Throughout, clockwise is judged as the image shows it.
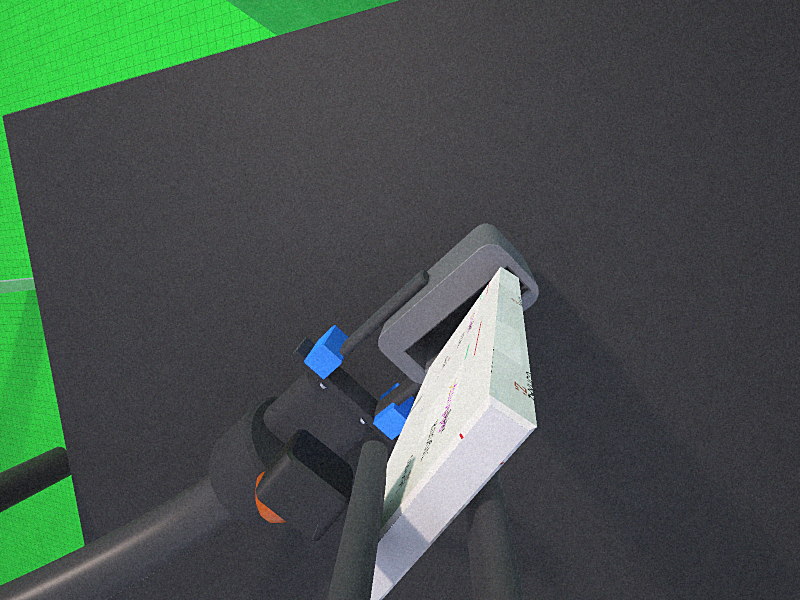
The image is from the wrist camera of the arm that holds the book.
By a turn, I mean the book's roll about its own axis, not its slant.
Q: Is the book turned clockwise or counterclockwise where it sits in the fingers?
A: clockwise

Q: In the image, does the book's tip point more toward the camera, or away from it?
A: away
